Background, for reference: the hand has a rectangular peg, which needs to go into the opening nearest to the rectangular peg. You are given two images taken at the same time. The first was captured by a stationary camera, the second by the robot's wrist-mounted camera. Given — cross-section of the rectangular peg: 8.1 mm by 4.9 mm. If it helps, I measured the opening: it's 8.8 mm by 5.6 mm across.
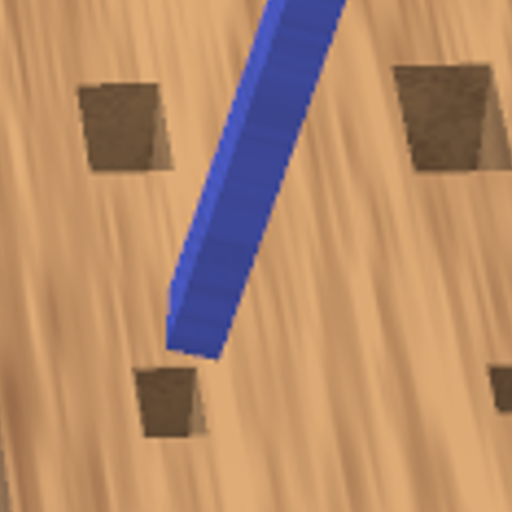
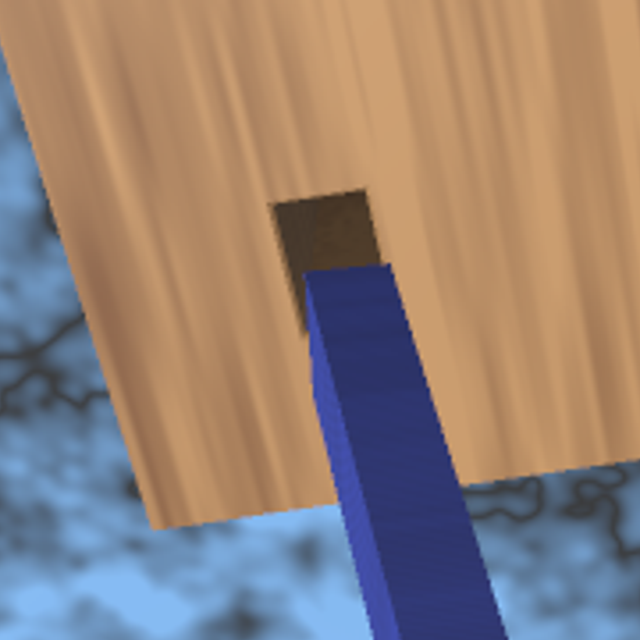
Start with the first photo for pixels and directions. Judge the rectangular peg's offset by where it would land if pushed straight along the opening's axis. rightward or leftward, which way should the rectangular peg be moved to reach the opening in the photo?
leftward
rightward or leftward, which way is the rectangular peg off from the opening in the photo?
rightward
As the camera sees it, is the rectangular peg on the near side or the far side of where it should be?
the far side
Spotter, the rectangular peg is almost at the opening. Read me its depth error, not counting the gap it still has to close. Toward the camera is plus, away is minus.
-0.7 mm
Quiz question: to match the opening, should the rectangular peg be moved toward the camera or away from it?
Toward it
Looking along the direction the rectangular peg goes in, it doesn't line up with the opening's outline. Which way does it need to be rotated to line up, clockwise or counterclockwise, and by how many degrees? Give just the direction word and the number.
counterclockwise 9
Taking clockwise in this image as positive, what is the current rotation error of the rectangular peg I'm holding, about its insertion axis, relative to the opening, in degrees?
+9°
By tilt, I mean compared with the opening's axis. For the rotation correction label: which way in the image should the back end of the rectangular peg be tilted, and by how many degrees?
Left, 10°
